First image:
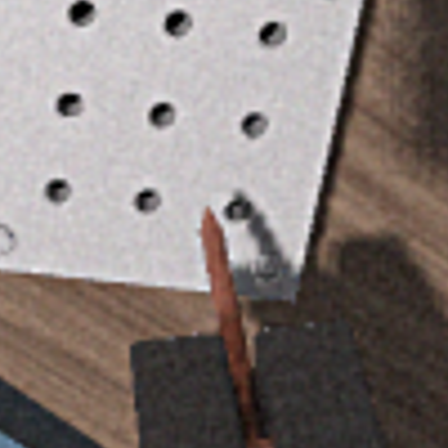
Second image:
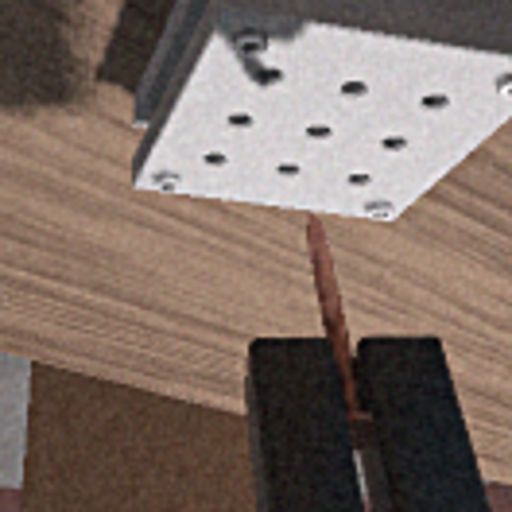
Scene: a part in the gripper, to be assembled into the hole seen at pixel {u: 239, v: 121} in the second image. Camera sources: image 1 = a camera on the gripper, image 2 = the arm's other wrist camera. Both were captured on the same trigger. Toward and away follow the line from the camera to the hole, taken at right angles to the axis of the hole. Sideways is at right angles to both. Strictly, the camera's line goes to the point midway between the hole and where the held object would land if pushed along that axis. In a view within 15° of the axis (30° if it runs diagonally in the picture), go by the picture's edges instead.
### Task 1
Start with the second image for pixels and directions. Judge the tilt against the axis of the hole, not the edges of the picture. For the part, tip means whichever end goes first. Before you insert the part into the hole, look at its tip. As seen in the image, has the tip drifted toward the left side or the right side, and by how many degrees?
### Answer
The left side, 5 degrees
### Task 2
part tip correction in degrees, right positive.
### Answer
5
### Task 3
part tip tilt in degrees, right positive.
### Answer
-5
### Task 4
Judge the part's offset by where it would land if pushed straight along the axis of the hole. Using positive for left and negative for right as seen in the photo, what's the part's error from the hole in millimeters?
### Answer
-10.7 mm
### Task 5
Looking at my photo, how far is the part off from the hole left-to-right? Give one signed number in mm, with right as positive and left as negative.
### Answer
+10.7 mm
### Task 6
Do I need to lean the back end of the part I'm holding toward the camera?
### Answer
No.
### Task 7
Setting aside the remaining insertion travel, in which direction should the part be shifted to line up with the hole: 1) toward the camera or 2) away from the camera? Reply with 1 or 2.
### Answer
2
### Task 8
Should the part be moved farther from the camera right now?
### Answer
Yes
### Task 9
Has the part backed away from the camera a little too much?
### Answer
No
